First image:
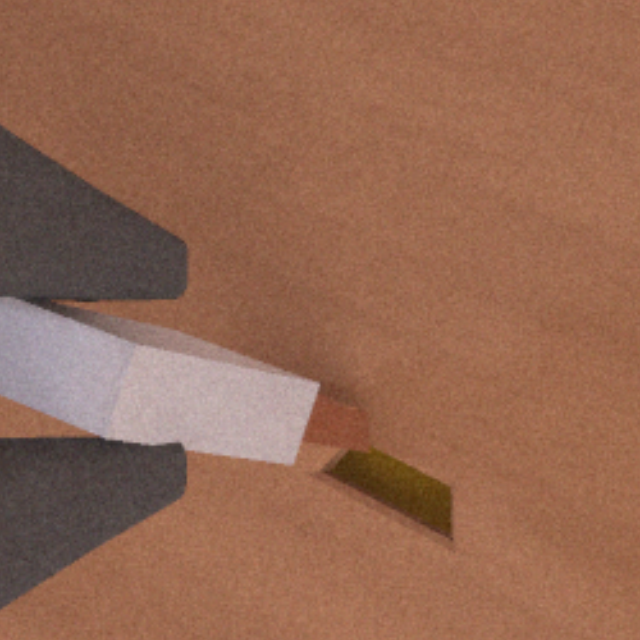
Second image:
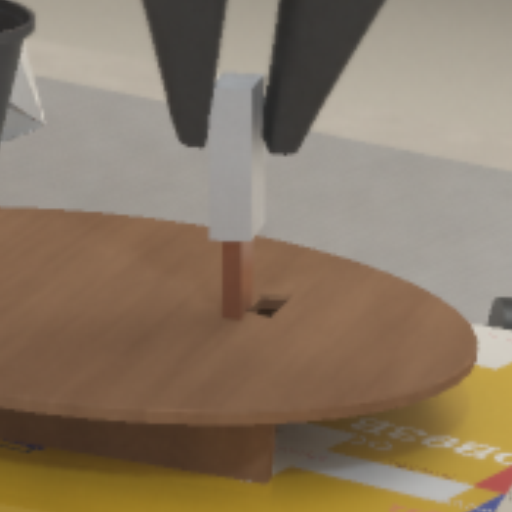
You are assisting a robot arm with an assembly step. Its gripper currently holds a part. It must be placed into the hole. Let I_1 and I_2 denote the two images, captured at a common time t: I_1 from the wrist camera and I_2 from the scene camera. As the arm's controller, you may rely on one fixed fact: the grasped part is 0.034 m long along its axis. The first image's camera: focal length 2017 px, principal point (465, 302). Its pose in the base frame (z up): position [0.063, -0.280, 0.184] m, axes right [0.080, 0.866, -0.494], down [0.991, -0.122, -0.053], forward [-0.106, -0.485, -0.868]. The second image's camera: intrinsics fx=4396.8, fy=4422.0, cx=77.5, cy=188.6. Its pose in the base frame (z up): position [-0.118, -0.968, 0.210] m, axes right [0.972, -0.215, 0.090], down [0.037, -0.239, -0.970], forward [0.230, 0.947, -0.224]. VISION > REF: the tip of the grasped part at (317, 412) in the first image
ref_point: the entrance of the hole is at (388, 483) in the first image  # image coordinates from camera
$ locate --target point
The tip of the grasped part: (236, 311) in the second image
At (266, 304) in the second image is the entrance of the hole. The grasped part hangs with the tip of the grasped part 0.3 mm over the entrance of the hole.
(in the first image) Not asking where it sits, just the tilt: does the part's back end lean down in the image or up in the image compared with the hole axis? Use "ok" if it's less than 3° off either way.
up
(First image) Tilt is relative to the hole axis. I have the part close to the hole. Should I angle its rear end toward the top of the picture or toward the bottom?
Bottom
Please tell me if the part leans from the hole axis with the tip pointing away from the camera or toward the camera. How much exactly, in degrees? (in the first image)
away, 3°
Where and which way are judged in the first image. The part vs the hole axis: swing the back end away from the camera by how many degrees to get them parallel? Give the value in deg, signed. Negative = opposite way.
3
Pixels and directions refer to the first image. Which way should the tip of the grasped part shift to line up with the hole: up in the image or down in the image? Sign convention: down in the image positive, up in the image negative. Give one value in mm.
6
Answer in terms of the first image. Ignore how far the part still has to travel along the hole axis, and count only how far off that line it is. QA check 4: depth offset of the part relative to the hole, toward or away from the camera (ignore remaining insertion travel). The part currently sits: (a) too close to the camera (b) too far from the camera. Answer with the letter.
b
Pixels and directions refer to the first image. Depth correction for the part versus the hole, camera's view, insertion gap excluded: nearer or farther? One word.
nearer
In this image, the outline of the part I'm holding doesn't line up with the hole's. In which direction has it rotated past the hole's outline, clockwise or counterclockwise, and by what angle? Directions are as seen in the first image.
Counterclockwise, 5°.
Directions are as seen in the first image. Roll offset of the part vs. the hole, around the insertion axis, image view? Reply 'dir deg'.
ccw 5
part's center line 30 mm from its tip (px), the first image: (80, 367)
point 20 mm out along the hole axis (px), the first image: (235, 490)
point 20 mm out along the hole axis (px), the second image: (279, 171)
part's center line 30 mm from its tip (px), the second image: (236, 108)
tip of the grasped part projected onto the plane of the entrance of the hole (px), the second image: (236, 313)
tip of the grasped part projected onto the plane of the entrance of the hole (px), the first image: (319, 412)
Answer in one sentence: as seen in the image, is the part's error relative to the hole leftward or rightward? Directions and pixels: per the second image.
Its error is leftward.
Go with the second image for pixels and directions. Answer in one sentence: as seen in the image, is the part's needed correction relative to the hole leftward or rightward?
Its needed correction is rightward.
